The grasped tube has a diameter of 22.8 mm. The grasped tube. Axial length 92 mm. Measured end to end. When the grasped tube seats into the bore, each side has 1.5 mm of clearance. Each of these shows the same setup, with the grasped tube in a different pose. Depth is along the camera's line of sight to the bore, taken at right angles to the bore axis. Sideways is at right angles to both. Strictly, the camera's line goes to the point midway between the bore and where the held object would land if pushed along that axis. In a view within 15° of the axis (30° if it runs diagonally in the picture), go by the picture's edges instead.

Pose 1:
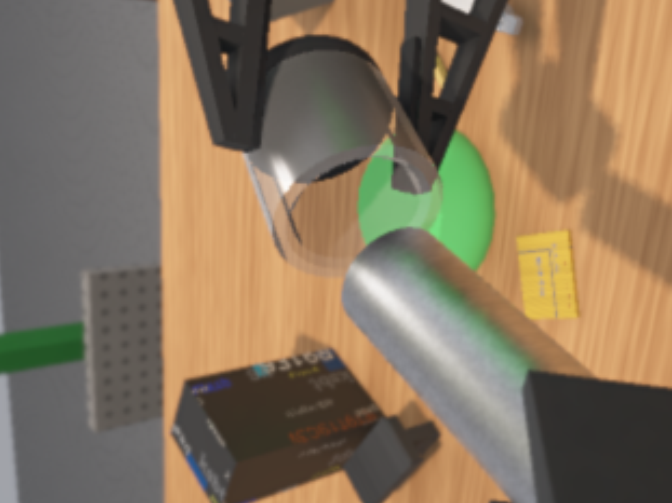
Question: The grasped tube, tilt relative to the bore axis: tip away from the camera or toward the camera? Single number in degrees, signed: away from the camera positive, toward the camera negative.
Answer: 8.6

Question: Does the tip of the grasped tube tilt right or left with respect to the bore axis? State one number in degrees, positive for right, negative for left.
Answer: -14.9

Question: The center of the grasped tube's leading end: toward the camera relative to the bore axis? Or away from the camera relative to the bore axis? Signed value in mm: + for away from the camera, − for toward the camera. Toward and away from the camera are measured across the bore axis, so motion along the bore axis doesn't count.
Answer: 9

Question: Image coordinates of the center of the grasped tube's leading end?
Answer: (393, 279)

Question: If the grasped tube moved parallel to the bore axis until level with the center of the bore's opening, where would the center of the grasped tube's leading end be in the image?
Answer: (376, 241)

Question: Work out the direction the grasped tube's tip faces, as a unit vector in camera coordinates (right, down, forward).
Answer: [-0.56, -0.55, 0.62]

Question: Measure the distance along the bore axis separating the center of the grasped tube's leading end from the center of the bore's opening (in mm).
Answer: 10 mm

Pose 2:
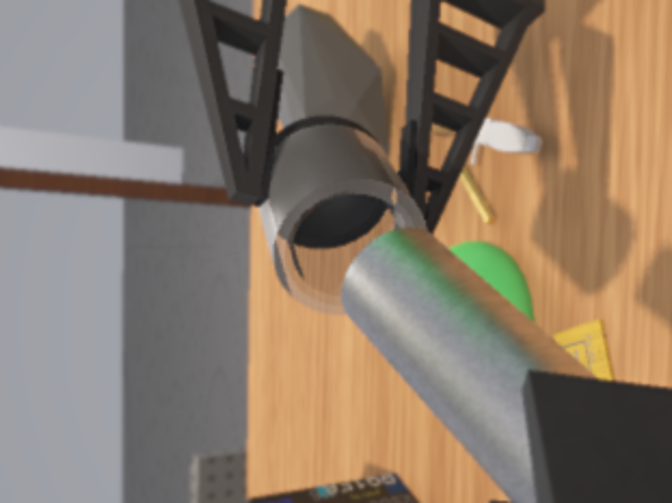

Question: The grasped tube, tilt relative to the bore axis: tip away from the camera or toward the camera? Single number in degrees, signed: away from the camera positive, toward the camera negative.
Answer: -7.9

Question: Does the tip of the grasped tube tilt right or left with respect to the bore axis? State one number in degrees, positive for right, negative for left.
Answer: -14.3

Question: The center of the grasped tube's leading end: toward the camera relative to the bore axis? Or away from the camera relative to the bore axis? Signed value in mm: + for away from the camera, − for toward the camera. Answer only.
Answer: -3

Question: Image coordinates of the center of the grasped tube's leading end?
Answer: (393, 279)

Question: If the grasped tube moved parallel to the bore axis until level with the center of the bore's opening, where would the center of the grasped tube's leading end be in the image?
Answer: (369, 229)

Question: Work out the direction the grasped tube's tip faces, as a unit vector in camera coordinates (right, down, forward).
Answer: [-0.56, -0.55, 0.62]

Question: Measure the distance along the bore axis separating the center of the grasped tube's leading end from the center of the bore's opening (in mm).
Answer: 20 mm

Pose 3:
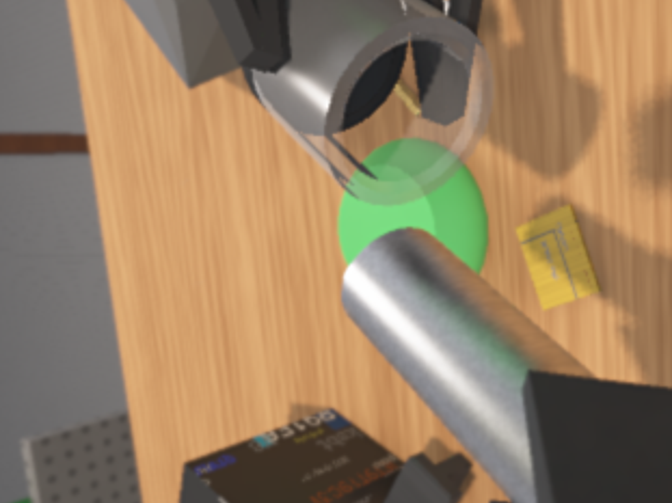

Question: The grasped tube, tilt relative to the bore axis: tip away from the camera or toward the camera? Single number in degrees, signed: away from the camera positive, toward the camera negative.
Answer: 1.8

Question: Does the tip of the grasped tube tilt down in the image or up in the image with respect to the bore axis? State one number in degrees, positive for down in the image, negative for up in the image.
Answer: 2.1

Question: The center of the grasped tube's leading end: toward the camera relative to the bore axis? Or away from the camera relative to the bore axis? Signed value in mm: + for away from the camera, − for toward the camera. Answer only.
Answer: 21

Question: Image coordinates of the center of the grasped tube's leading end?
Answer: (393, 279)

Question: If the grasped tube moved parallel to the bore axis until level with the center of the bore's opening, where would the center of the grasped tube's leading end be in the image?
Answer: (384, 269)

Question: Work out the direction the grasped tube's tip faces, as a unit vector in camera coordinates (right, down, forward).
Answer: [-0.56, -0.55, 0.62]

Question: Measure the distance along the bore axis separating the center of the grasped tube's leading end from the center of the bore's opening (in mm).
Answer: 3 mm

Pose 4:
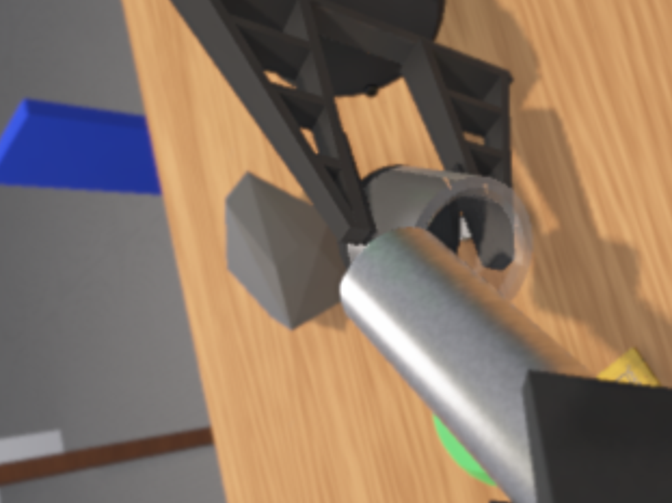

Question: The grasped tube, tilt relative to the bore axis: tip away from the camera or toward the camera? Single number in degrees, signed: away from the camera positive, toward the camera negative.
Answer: -11.3

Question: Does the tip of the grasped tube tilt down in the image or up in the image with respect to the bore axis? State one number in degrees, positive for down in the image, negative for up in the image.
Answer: -17.1

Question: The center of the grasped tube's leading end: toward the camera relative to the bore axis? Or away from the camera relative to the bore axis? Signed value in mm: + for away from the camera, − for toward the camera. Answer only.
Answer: -24

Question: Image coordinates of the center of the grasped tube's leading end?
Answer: (393, 279)

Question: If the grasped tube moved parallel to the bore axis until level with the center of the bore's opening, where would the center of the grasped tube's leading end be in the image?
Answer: (369, 269)

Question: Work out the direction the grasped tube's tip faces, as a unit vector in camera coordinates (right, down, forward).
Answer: [-0.56, -0.55, 0.62]

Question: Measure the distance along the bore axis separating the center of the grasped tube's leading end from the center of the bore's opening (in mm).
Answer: 10 mm

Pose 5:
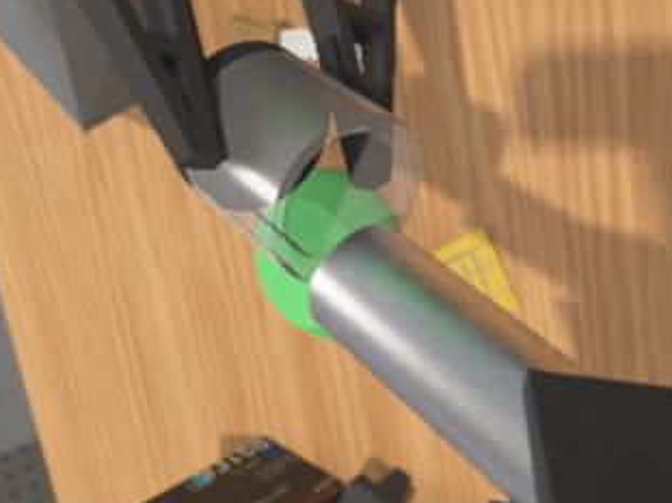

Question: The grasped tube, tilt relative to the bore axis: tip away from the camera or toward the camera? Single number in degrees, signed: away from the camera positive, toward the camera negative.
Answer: 0.0

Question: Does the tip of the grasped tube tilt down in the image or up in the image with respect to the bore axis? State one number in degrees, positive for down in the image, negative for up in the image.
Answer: 0.0

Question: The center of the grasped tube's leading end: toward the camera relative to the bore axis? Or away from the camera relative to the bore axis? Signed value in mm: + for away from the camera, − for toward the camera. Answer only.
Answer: 7

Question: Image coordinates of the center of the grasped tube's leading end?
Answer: (359, 278)

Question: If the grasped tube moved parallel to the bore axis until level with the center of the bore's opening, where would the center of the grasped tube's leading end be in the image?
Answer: (338, 261)

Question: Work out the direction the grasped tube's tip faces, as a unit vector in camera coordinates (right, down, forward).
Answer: [-0.67, -0.54, 0.50]

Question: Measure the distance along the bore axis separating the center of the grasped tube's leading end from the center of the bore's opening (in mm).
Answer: 6 mm

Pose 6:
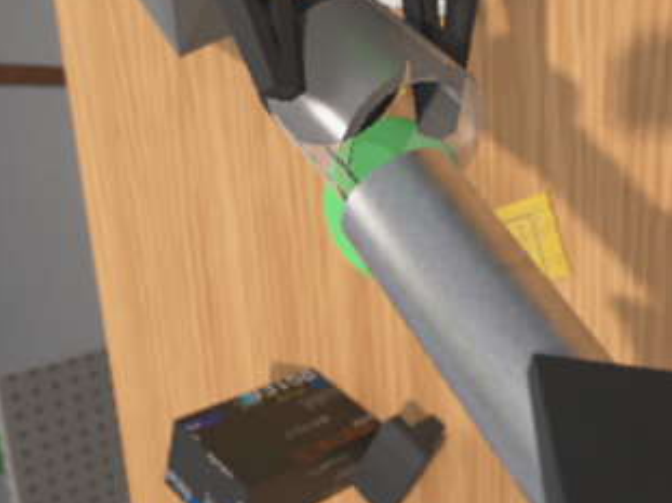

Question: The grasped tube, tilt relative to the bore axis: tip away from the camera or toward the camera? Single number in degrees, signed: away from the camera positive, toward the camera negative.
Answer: -8.4

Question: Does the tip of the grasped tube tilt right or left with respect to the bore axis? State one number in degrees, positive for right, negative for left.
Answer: 6.0

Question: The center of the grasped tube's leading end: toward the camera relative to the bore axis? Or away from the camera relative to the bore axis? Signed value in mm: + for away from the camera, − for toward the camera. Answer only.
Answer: -9

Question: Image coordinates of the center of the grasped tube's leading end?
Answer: (398, 198)

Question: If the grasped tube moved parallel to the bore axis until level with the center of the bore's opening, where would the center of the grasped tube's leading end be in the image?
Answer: (359, 156)

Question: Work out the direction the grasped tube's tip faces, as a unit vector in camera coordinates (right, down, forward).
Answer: [-0.54, -0.75, 0.38]

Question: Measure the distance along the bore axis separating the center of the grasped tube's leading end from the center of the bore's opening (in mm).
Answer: 14 mm

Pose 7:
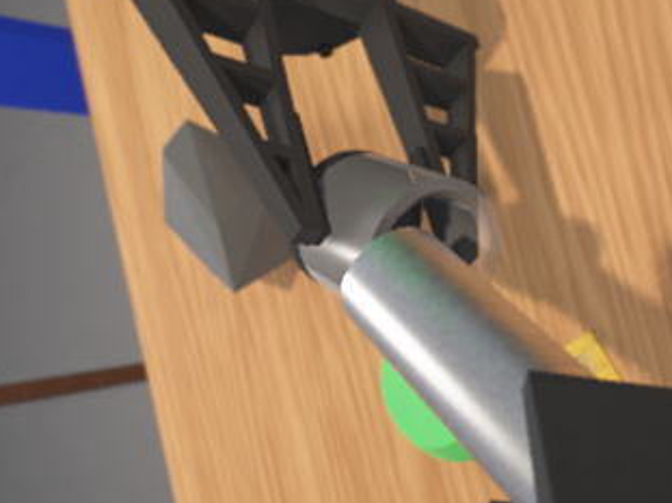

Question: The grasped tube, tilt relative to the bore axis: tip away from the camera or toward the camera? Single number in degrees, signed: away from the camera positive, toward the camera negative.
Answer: -6.9

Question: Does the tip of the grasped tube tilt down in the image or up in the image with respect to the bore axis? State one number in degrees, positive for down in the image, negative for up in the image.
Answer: -12.4

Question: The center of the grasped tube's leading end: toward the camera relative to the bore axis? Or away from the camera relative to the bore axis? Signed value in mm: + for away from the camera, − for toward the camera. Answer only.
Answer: -10

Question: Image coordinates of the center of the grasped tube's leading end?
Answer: (393, 279)

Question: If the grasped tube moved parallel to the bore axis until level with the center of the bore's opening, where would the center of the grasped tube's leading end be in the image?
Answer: (385, 274)

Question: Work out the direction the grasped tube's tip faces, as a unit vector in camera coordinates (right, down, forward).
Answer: [-0.56, -0.55, 0.62]

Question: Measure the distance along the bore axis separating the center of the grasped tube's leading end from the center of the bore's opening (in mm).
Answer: 3 mm

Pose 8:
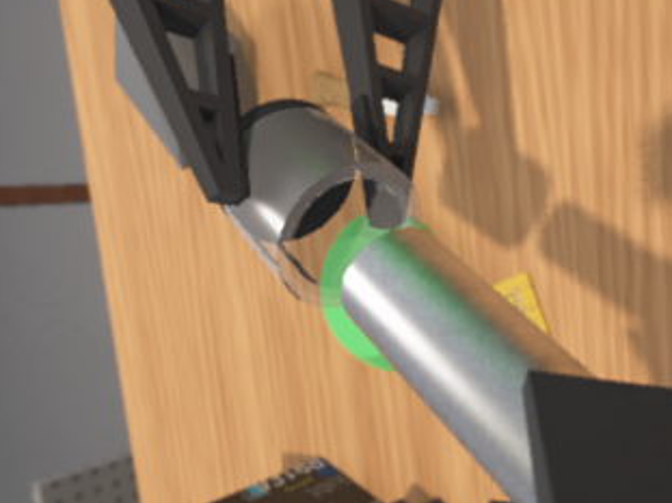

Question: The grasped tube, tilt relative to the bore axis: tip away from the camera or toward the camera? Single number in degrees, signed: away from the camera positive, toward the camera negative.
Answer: 0.0

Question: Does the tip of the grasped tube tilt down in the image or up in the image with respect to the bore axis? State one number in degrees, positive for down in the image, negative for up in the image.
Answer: 0.0

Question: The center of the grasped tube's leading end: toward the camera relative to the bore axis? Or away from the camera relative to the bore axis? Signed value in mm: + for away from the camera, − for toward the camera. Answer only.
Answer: 0

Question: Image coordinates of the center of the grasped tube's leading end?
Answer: (393, 279)

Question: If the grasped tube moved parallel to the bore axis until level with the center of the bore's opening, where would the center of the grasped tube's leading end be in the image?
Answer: (353, 239)

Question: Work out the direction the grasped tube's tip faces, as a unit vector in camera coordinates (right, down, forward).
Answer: [-0.56, -0.55, 0.62]

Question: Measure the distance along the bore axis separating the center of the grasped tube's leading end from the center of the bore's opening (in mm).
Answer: 16 mm
